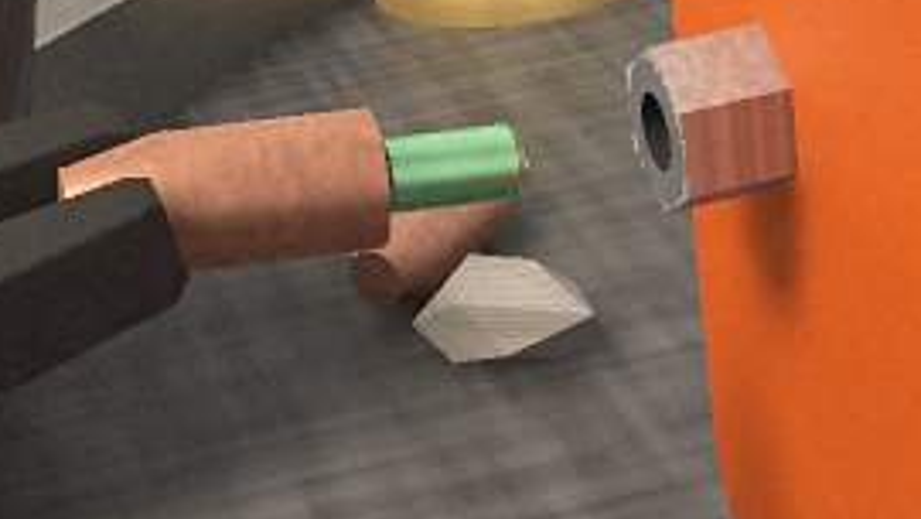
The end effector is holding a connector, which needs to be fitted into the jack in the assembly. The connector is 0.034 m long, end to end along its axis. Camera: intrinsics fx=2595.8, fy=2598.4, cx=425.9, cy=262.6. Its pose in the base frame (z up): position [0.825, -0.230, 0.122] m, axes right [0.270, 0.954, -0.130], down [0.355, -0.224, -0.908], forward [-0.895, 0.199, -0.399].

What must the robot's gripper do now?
Swing the connector's tail end 6 degrees toward the bottom of the picture, pivoting on its leading end. Move the connector 4.8 mm to the near side. Then guide it straight in.

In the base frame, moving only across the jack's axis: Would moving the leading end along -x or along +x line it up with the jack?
+x

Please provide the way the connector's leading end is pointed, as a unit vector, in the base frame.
[0.02, 1.00, -0.10]

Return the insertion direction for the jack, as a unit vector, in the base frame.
[0.00, 1.00, 0.00]

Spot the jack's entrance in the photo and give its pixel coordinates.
x=656, y=131

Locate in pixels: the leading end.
x=519, y=160

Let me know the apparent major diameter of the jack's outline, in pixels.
83 px

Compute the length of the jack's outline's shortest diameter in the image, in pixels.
24 px

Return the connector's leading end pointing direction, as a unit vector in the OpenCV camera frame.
[0.97, -0.13, 0.21]

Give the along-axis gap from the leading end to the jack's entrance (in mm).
9.2 mm

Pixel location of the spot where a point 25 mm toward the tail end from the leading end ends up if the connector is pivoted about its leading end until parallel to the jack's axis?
x=189, y=235

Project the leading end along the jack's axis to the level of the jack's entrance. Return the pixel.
x=637, y=133
